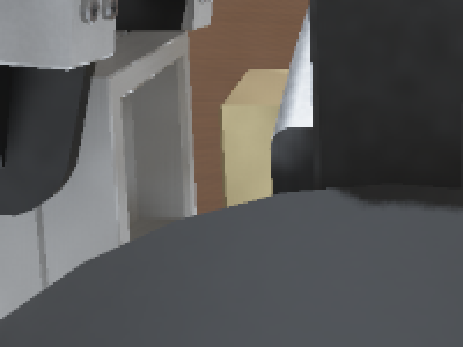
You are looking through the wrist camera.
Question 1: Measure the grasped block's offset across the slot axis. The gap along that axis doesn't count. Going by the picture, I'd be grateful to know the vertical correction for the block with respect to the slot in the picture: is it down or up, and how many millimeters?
Down, 3.6 mm
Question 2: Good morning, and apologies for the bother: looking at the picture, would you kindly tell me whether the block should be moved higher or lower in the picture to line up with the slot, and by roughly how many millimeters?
Lower, by 3.6 mm
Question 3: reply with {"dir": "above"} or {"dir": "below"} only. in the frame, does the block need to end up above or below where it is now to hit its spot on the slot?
{"dir": "below"}
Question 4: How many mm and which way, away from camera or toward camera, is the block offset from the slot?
12.0 mm away from the camera.
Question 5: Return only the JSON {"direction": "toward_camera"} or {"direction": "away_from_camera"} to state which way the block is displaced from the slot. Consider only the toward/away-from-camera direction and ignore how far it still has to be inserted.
{"direction": "away_from_camera"}
